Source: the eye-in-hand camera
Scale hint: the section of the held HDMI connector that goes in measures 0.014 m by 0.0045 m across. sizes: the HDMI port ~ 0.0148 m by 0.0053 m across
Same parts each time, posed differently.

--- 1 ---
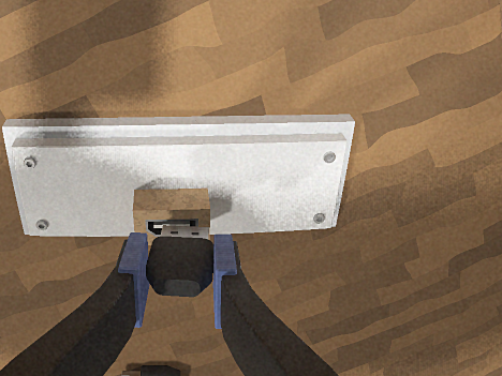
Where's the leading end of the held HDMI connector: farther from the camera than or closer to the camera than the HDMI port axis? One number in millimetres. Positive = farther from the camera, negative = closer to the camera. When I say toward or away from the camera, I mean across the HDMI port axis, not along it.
0.0
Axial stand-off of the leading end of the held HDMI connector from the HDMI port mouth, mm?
2.3 mm

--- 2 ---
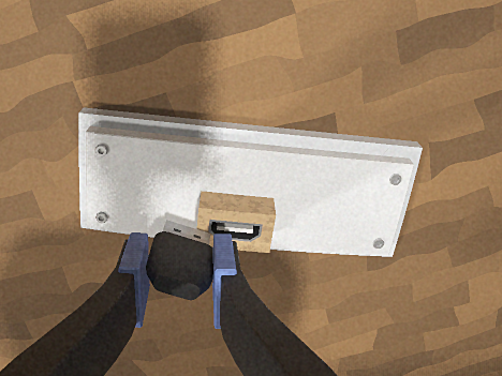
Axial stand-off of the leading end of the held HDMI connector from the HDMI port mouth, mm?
1.8 mm

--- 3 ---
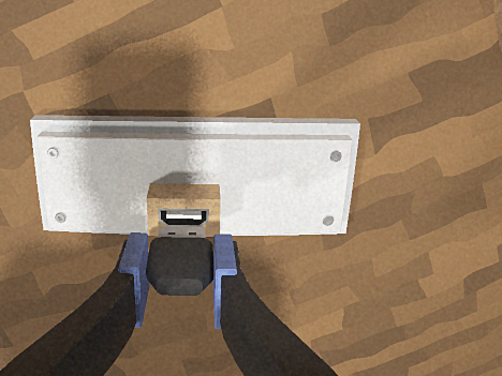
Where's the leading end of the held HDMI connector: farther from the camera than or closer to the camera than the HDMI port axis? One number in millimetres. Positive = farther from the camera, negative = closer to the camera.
0.0
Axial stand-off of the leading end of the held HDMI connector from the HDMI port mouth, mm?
9.3 mm

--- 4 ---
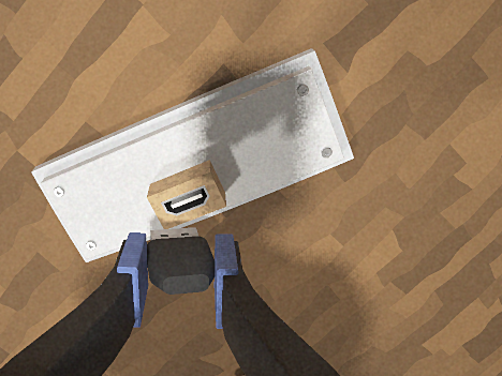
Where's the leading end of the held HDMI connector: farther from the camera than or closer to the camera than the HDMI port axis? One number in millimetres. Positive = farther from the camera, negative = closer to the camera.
2.1
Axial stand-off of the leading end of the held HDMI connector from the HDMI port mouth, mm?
19.1 mm

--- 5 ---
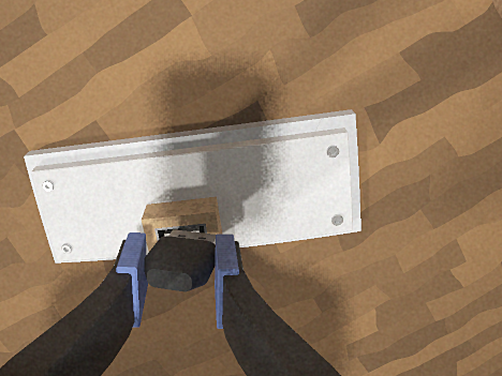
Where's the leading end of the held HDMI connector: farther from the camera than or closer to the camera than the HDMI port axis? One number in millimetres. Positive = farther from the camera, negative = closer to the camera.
-1.8
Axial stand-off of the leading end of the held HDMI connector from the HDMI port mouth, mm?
3.6 mm

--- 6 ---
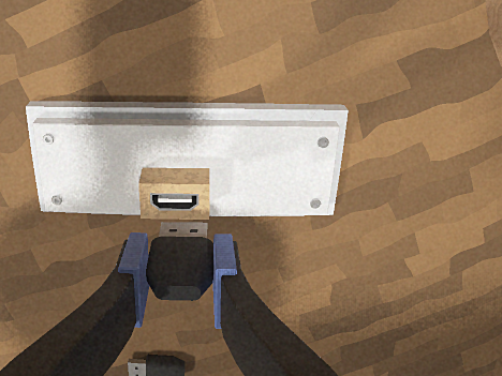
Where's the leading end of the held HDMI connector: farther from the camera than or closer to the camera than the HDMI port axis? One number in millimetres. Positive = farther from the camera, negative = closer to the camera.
-1.9
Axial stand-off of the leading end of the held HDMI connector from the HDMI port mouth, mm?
17.2 mm

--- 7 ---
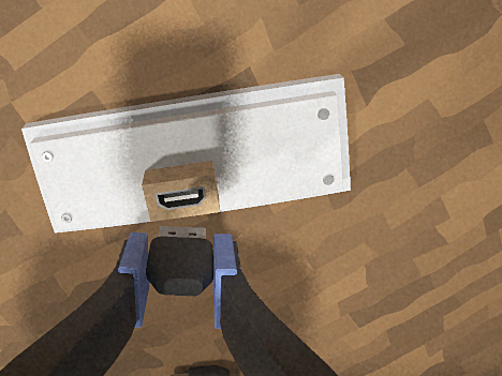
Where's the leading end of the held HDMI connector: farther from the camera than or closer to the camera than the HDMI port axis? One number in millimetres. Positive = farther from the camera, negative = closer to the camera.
4.4
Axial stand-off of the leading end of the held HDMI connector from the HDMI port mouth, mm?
13.6 mm
